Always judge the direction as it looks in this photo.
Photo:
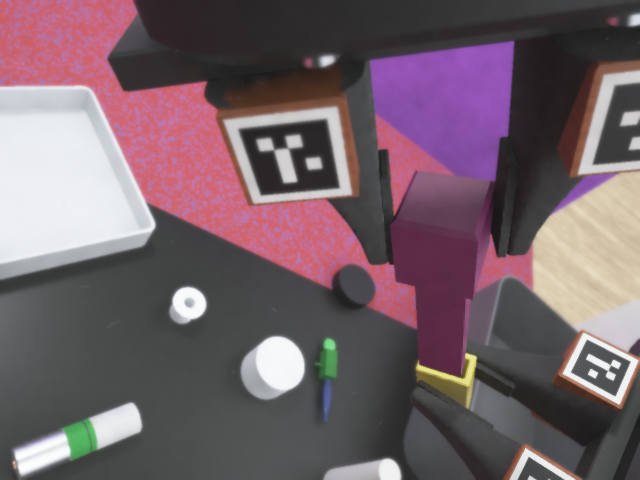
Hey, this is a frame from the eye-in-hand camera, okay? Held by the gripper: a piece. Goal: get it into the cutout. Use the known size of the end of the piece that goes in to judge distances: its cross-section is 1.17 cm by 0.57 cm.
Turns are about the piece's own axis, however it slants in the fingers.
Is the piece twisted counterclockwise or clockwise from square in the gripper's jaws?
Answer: clockwise
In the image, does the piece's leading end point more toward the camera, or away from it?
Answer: away
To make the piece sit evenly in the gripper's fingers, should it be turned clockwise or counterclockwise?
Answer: counterclockwise
